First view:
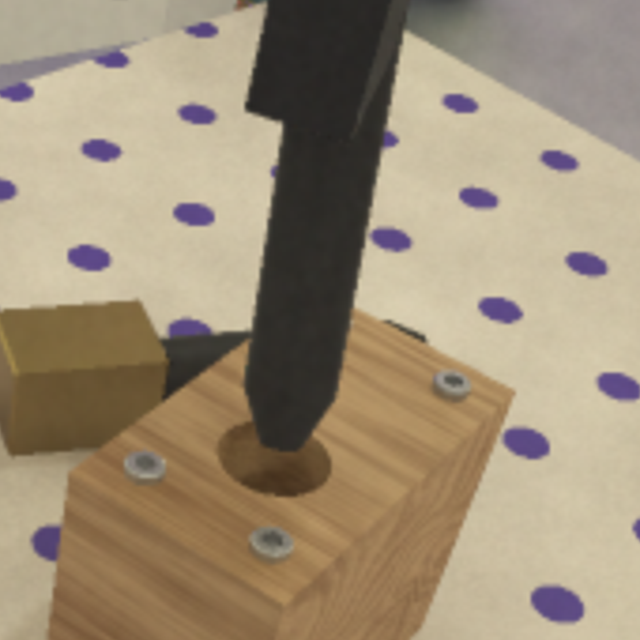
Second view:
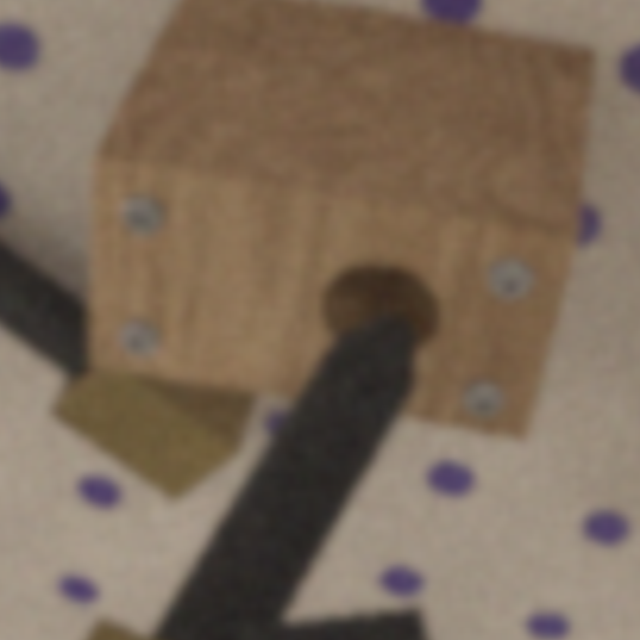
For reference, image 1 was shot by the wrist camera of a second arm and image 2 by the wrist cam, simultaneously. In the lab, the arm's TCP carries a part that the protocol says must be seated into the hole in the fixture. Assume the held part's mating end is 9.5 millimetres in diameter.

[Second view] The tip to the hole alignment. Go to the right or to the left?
left
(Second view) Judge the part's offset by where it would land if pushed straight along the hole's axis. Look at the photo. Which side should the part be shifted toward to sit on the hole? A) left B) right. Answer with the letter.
A
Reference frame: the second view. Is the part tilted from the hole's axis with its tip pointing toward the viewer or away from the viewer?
toward
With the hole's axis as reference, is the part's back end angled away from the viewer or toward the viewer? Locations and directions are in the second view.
away
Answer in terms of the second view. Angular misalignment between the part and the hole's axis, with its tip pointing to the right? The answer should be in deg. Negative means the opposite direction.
15
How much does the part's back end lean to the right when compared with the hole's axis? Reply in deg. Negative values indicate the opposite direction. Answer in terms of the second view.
-15
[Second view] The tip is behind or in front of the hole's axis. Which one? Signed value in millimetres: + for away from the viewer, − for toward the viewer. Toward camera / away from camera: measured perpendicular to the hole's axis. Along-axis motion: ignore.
-1.3
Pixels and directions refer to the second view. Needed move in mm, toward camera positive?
-1.3 mm
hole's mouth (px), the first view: [274, 457]
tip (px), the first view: [280, 444]
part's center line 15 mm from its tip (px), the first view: [305, 297]
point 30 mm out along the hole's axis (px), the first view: [341, 202]
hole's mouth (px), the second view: [380, 311]
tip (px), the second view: [395, 328]
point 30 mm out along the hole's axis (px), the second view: [330, 523]
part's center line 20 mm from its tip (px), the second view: [303, 482]
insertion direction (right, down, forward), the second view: [0.07, -0.75, 0.66]
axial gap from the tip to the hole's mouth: 3.7 mm
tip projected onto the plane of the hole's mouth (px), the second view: [401, 305]
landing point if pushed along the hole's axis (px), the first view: [273, 471]
